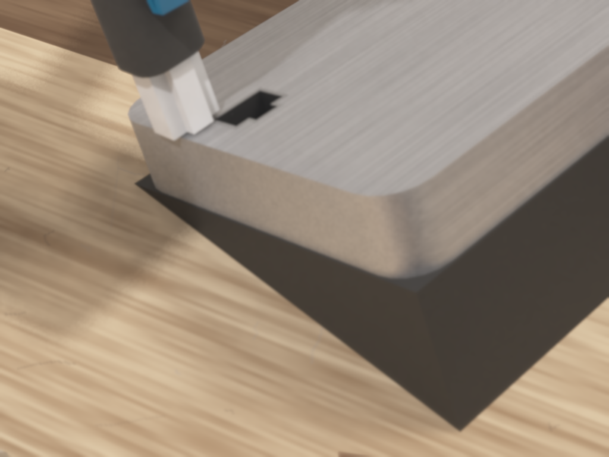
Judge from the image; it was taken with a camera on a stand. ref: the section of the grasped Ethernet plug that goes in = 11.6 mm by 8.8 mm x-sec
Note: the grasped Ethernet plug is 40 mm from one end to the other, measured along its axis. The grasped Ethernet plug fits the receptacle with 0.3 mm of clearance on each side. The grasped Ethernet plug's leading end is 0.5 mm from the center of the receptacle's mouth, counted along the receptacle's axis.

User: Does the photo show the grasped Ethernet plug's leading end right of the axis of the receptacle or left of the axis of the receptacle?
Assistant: Left
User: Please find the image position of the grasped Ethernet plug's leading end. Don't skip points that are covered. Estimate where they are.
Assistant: [187, 122]
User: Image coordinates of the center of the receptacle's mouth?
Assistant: [248, 108]
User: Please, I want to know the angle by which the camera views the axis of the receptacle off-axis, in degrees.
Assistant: 65°
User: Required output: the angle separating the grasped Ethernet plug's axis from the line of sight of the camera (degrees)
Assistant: 63°
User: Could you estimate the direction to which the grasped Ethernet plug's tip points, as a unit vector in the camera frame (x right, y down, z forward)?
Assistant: [0.27, 0.79, 0.56]
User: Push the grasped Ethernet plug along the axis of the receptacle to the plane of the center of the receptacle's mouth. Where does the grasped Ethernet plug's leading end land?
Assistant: [188, 124]
